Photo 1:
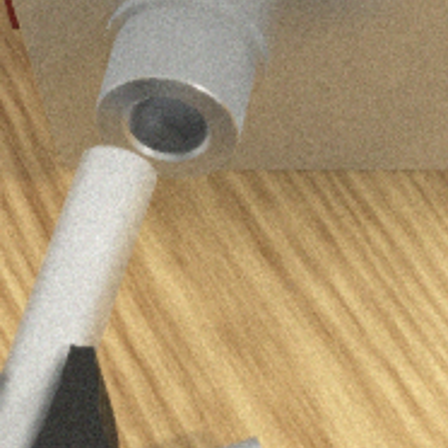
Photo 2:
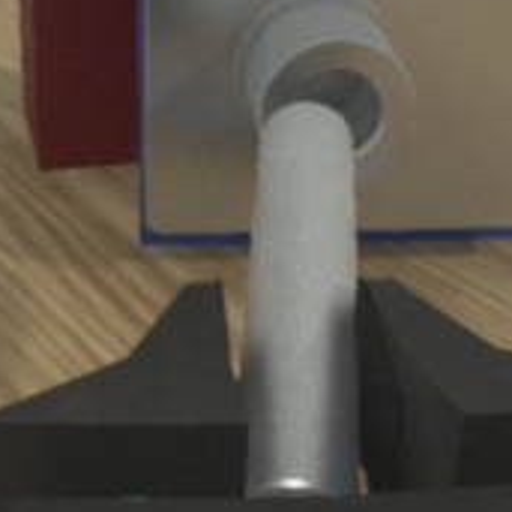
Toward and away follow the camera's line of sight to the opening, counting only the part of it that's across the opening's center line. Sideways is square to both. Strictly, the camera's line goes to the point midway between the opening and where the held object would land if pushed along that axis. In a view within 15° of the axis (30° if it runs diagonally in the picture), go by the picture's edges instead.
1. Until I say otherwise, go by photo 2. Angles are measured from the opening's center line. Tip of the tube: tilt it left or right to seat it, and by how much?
Left by 10.4°
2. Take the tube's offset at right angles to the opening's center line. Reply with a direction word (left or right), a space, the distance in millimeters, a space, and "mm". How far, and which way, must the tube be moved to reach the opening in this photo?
right 6.0 mm
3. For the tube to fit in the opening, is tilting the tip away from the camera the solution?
Yes
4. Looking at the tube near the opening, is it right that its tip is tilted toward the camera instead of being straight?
Yes
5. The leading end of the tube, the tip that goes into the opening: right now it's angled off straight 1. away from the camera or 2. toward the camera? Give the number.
2
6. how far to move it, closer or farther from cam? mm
farther, 2.5 mm
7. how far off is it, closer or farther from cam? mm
closer, 2.5 mm
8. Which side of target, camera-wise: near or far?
Near.
